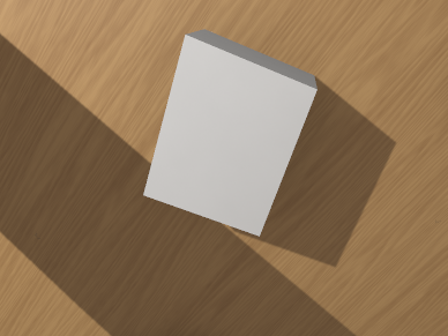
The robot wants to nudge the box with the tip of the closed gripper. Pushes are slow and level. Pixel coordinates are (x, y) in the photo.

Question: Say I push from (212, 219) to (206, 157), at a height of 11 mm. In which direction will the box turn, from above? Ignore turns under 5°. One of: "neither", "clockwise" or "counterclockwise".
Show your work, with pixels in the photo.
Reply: In the photo, it goes mostly up.
The center of mass is at (232, 133). Projected to the push's height, it's at (235, 126).
The push's line passes left of the center of mass.
Pushing up, left of the center of mass, turns it clockwise.
Answer: clockwise
